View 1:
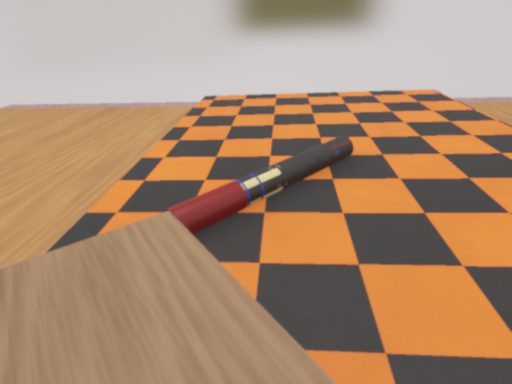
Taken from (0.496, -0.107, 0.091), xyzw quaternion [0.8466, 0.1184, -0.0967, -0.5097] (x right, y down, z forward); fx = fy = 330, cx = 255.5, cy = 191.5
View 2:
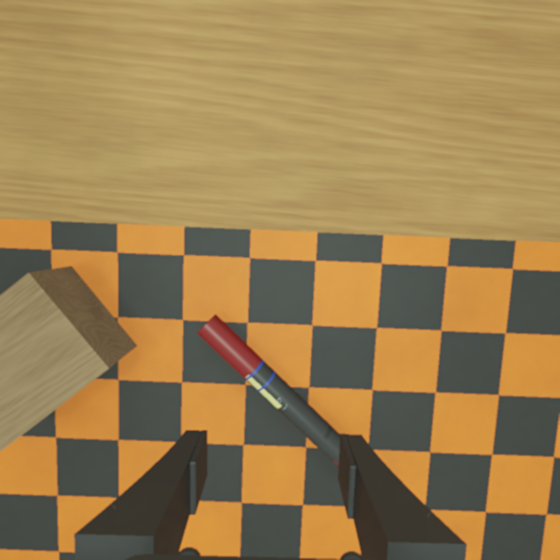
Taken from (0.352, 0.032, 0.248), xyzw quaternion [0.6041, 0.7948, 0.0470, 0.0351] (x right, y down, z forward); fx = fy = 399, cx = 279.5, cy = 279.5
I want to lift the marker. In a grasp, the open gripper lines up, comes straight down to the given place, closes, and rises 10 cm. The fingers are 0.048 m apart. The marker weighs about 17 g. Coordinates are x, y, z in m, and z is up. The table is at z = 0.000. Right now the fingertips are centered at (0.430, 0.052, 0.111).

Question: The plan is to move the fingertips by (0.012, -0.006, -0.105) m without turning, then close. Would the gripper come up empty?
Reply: No
